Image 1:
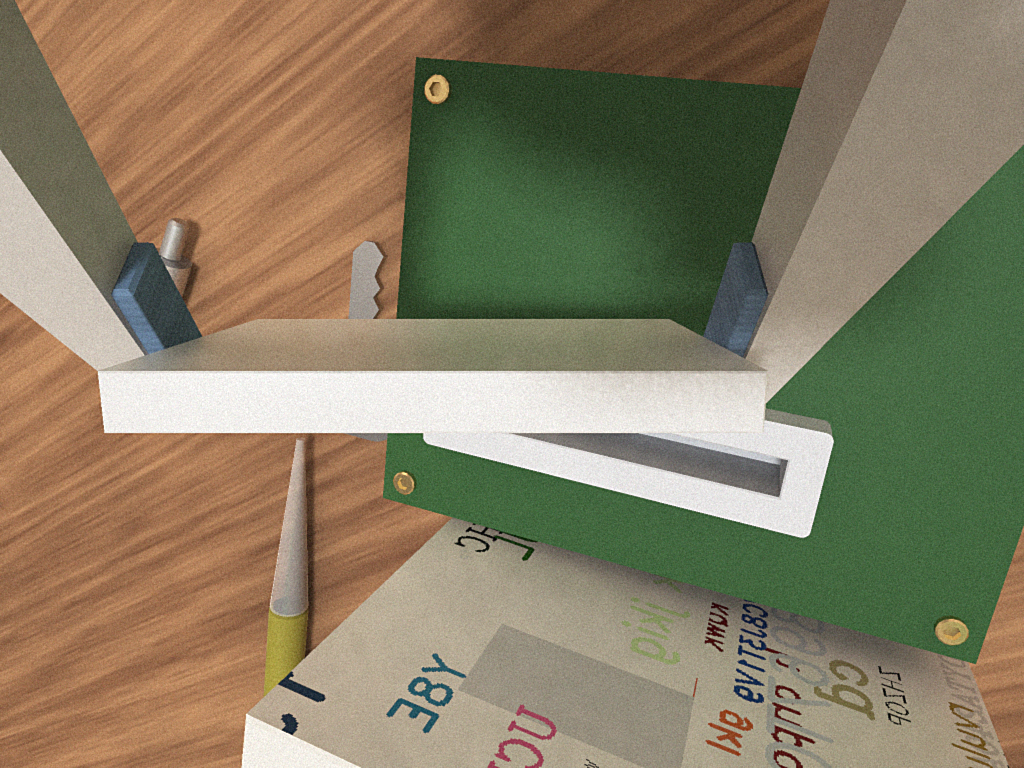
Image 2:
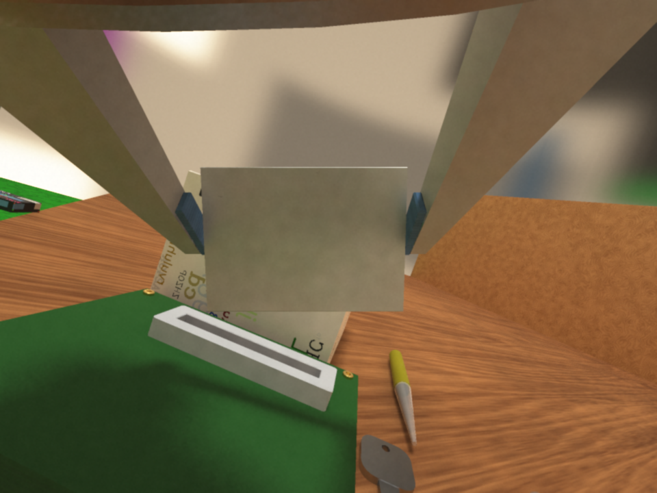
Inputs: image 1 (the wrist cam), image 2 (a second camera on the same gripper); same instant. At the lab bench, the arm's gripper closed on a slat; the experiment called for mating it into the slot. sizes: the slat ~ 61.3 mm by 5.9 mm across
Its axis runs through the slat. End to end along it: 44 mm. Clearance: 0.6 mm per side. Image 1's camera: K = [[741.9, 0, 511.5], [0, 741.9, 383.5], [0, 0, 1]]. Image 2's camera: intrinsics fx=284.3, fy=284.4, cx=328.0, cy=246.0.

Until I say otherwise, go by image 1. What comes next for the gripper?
Tilt the slat's rear end 20 degrees left and 3 degrees down in the image, pivoting on its leading end. Roll it 8 degrees clockwise, as seen from its rear end. Move the slat 0.0165 m right and 0.0229 m down in the image. Then guide it straight in.
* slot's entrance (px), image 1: x=608, y=439
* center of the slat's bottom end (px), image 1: x=463, y=338
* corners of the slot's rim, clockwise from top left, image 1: x=456, y=386, x=788, y=460, x=779, y=498, x=453, y=420
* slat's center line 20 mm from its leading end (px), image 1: x=453, y=359
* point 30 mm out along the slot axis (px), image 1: x=564, y=498
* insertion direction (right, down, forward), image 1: [0.34, -0.23, 0.91]
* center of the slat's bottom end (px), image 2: x=306, y=308
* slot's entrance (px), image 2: x=249, y=343
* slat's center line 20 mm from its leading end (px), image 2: x=305, y=247
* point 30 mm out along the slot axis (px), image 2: x=273, y=275
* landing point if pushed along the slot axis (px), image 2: x=277, y=388
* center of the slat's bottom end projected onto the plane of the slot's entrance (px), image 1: x=524, y=311
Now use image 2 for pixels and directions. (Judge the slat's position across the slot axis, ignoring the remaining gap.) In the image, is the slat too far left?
No
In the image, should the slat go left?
Yes
